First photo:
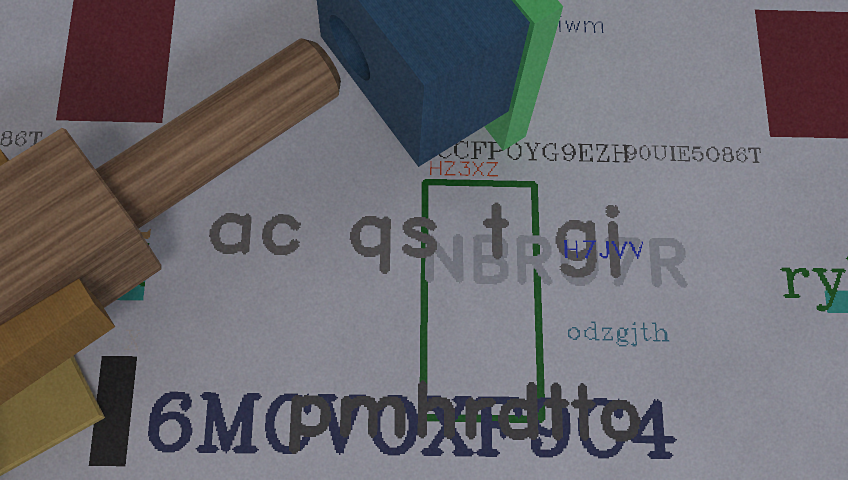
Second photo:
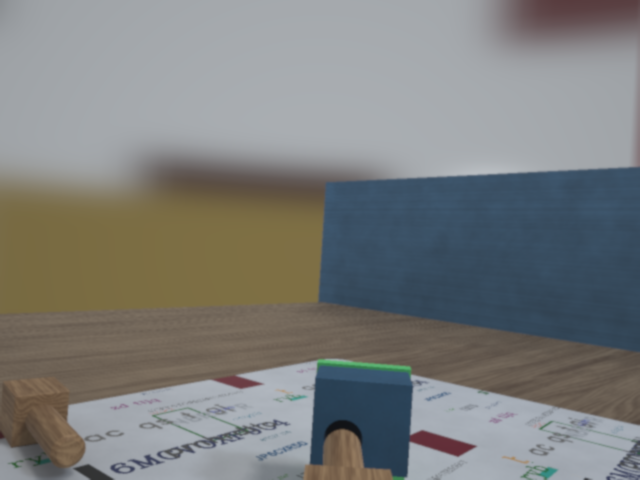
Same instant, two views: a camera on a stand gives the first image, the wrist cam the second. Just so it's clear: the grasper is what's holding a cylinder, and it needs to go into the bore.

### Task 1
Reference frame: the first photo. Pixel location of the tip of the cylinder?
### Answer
(325, 63)
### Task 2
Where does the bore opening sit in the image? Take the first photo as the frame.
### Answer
(349, 48)
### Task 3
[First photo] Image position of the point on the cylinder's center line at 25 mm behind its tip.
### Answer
(231, 124)
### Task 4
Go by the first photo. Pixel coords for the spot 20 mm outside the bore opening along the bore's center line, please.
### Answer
(272, 92)
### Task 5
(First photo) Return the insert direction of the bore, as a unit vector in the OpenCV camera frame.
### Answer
[0.82, -0.52, 0.22]
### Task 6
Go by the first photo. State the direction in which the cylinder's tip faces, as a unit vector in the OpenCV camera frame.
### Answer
[0.79, -0.57, 0.24]
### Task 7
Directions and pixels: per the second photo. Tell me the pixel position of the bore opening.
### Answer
(343, 439)
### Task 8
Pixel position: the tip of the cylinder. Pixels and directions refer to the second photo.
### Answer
(342, 446)
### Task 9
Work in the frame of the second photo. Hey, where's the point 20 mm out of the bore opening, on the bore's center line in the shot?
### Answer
(341, 457)
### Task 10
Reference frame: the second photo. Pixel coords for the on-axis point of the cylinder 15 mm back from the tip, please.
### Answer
(342, 460)
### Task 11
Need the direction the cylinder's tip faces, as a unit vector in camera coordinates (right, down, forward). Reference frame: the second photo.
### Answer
[0.02, 0.01, 1.00]
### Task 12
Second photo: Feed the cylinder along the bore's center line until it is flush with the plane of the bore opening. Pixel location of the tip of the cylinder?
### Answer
(342, 441)
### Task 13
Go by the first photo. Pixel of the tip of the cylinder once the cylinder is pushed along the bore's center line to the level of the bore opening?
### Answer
(349, 49)
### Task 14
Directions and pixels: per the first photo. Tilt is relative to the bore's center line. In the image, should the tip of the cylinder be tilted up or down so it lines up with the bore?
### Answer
down
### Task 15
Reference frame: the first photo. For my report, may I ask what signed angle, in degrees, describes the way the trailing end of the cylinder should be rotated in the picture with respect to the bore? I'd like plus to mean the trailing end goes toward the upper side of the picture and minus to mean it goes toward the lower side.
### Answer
+3°
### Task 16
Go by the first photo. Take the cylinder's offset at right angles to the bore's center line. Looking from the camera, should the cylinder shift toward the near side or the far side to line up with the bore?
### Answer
Near side
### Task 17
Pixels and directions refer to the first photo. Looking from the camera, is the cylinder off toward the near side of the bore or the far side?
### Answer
Far side
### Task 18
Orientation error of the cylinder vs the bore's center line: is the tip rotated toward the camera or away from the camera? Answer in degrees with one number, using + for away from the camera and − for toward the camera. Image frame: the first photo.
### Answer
+1
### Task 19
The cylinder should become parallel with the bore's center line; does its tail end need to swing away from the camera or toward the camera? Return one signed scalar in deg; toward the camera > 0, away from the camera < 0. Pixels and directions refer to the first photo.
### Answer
-1
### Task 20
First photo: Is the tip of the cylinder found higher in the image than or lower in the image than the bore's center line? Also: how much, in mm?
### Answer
0.3 mm lower
